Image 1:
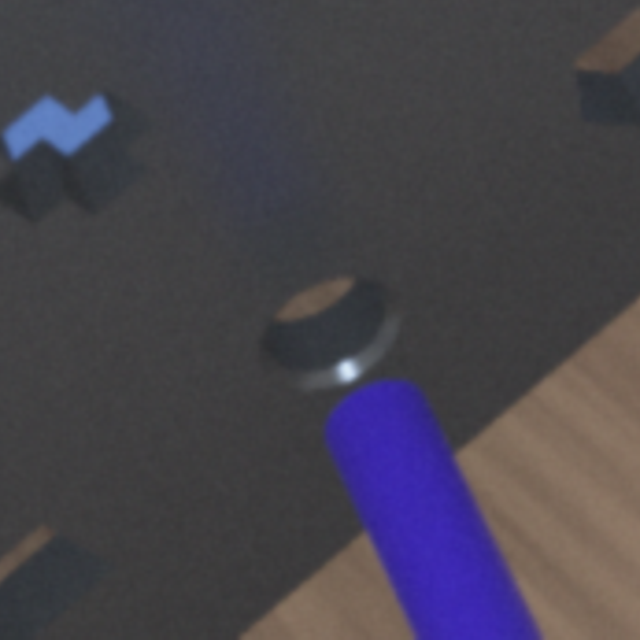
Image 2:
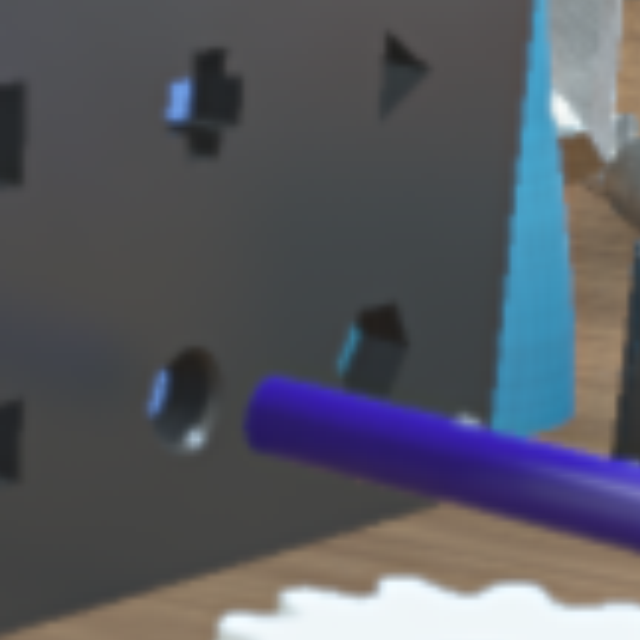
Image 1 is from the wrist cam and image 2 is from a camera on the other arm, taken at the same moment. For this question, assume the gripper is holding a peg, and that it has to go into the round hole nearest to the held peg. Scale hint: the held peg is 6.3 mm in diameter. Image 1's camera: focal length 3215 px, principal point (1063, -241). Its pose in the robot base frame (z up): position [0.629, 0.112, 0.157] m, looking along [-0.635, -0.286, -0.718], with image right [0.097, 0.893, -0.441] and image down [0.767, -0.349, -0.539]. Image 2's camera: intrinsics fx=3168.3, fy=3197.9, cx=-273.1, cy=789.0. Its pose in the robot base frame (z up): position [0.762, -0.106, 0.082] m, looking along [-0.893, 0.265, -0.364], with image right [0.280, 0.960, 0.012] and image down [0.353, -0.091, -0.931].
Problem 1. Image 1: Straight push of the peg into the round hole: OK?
Yes. It's lined up and straight, so guide it straight in.
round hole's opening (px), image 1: (330, 334)
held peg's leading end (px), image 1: (376, 420)
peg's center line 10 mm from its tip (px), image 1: (433, 540)
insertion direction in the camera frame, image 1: [-0.47, -0.54, 0.70]
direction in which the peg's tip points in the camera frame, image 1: [-0.47, -0.54, 0.69]
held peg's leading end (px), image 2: (269, 415)
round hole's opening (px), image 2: (187, 400)
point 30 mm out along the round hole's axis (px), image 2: (488, 477)
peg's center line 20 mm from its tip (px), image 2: (473, 468)
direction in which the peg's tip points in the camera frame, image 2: [-0.67, -0.28, 0.69]
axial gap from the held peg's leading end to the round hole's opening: 8 mm
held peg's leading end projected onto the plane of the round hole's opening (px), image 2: (190, 395)
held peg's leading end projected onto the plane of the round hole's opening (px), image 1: (332, 327)
